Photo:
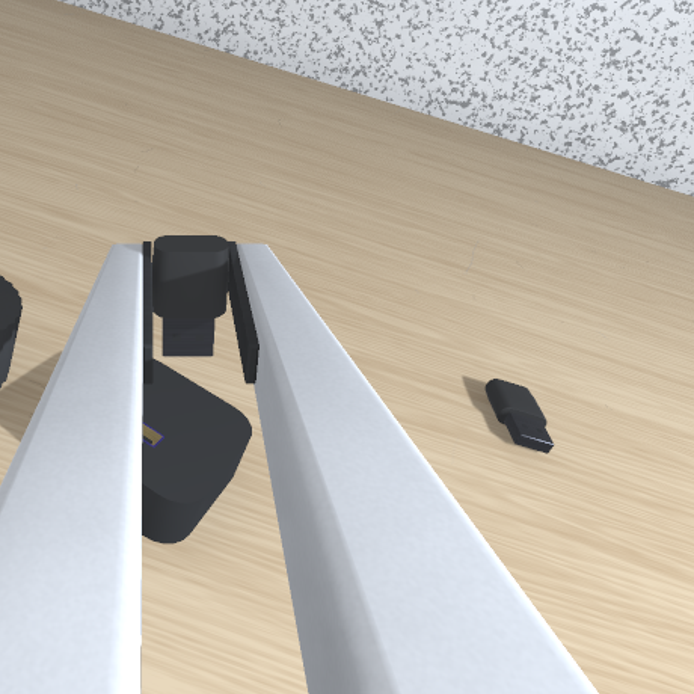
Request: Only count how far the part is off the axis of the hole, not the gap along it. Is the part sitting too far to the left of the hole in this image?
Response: No
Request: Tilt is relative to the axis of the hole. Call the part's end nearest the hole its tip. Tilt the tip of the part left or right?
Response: Left
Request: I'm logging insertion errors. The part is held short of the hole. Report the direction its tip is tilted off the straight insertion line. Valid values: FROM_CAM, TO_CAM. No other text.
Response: FROM_CAM
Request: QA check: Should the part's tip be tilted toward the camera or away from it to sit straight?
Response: The tip should be tilted 4.6° toward the camera.
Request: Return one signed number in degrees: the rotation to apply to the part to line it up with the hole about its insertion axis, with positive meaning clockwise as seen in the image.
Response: 32.5
